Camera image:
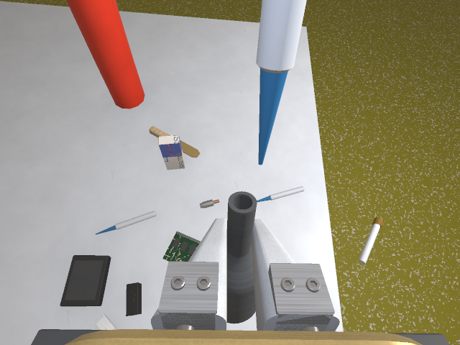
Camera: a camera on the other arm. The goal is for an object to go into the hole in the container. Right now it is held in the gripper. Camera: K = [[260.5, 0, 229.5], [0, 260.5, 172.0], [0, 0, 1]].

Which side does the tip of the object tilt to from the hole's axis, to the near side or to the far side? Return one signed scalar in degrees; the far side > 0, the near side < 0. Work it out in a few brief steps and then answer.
If it were straight, the object would be seen about 51° from end-on
It's seen about 51° from end-on
Its back end leans 51 - 51 = 0°
So: 0
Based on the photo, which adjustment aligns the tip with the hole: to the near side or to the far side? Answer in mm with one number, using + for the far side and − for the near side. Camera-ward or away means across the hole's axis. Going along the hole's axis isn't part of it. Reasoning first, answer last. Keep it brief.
Tip at (260, 163), hole at (242, 201)
Gap along the axis ≈ 23.5 mm
Pushed straight in, it lands at (253, 209)
Its miss has a component of 6.4 px to the near side
Scale that way ≈ 1.91 px/mm
Offset = 6.4 / 1.91 = 3.4 mm
So: 3.4
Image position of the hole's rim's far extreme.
(243, 194)
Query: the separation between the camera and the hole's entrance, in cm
10.6 cm
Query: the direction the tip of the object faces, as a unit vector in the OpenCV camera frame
[-0.03, 0.74, 0.67]
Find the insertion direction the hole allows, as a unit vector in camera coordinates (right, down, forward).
[-0.03, 0.74, 0.67]
